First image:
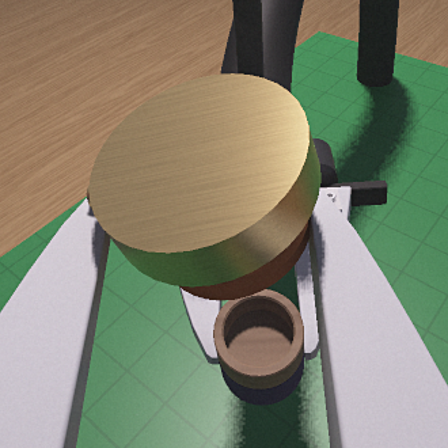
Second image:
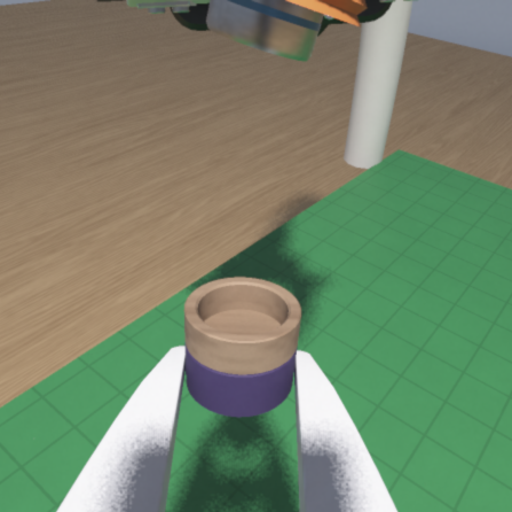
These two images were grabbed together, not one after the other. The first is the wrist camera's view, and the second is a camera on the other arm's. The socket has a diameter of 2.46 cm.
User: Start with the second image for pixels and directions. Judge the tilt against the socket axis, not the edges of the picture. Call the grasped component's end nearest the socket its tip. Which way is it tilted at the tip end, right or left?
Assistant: left

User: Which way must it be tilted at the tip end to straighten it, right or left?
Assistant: right

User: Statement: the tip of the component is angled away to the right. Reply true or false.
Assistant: false

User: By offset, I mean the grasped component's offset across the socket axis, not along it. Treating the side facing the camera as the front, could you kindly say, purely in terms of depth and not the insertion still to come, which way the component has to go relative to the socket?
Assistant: Toward the front

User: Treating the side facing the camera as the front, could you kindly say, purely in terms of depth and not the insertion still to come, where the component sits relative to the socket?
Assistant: Behind it
